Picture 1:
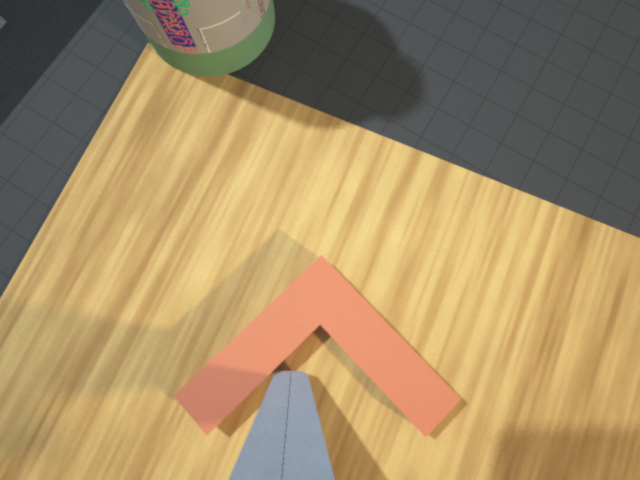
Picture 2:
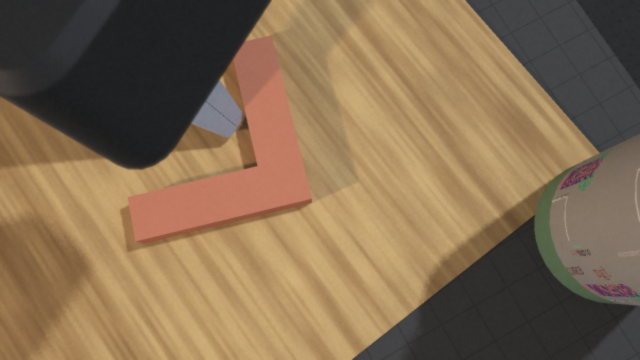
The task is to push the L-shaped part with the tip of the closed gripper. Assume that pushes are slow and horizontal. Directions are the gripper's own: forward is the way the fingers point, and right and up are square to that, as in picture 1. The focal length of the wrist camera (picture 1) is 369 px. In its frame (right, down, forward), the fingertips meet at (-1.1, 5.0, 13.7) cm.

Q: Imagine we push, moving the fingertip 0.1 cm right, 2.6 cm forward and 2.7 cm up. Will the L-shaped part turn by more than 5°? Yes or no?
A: Yes
